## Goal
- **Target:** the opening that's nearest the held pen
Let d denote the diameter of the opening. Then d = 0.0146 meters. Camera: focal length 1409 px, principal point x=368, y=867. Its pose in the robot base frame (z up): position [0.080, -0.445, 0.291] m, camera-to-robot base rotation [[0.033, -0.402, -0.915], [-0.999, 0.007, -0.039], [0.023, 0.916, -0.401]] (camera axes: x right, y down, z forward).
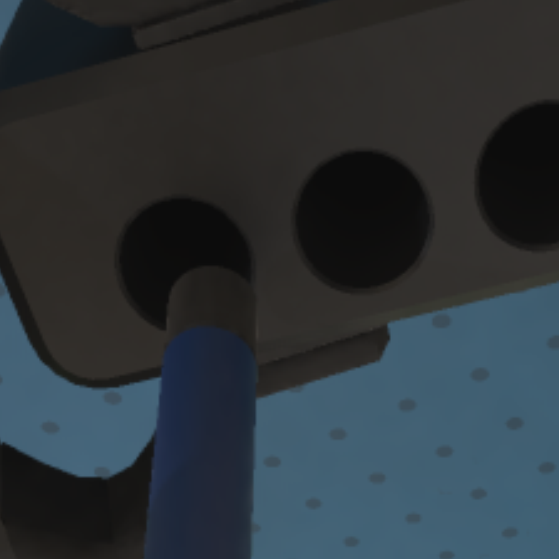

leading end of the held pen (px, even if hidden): x=213, y=302
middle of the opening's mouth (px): x=185, y=268
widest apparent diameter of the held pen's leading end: 72 px
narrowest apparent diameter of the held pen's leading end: 64 px
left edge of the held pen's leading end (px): x=178, y=296
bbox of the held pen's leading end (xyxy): [178, 269, 249, 334]
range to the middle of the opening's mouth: 17.1 cm
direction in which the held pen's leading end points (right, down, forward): [-0.03, -0.80, 0.60]
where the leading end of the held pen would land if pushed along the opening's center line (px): x=216, y=276
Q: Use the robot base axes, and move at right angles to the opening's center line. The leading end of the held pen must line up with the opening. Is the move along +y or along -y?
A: +y
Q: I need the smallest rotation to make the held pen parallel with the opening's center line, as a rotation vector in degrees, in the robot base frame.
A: [0, 7, 0]
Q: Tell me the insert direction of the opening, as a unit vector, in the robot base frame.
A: [-0.35, 0.00, -0.94]
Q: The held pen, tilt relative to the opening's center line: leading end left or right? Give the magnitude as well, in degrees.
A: left, 1 deg
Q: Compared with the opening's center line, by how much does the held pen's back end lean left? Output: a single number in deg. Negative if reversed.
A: -1
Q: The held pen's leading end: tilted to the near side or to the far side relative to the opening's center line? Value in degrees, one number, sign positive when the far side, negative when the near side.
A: -7
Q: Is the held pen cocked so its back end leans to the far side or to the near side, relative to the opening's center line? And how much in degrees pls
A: far side, 7 deg
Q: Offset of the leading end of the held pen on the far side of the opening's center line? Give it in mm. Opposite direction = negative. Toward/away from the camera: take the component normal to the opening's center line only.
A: 0.3
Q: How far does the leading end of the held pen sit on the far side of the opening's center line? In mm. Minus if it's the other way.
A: 0.3
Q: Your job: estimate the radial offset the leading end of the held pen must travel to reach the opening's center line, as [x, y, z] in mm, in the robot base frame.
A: [0.8, 3.4, -0.3]
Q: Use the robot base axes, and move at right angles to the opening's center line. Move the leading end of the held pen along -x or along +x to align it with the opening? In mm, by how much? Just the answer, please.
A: +x, 0.8 mm
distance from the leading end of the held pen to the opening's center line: 3.5 mm
